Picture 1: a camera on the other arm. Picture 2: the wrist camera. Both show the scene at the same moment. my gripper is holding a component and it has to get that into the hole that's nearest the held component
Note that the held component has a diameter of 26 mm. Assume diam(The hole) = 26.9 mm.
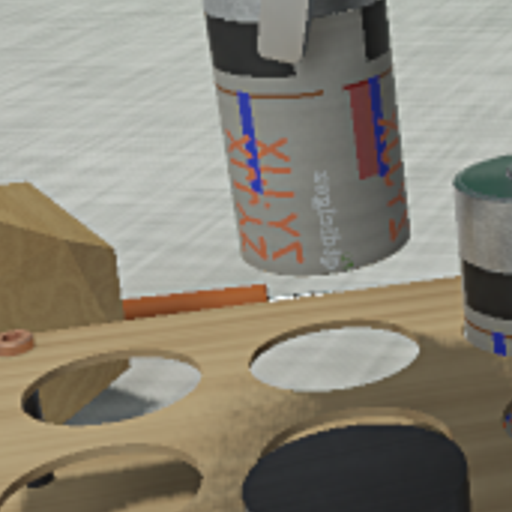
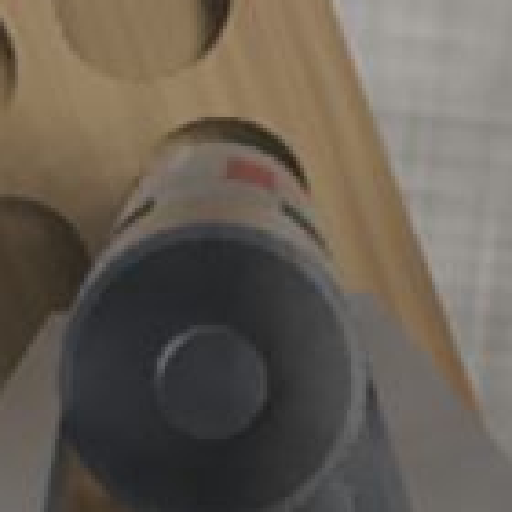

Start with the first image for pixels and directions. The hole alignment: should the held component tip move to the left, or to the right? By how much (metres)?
0.0007 m left
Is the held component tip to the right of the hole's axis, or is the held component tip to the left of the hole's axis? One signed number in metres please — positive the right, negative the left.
0.0007
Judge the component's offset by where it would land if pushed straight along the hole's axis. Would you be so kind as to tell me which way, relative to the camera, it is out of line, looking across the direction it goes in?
Toward the camera
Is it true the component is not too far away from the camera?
Yes
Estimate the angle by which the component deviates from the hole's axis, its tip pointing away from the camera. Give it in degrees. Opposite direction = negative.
2
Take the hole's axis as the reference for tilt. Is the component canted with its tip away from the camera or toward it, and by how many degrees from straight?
Tip away from the camera, 2°
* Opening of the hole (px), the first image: (335, 353)
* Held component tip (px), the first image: (326, 243)
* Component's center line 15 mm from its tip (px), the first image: (314, 151)
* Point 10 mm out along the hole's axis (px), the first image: (328, 294)
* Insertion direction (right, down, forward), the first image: [0.05, 0.94, 0.34]
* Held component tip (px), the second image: (220, 241)
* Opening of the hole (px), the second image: (220, 206)
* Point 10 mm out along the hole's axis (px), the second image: (222, 220)
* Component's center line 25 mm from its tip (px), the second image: (216, 294)
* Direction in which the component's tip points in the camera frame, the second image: [0.00, 0.01, 1.00]
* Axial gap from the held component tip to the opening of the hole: 0.0188 m
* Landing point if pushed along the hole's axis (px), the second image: (216, 212)
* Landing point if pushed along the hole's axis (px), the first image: (339, 354)
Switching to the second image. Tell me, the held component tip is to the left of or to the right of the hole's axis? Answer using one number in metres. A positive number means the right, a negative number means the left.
-0.0006
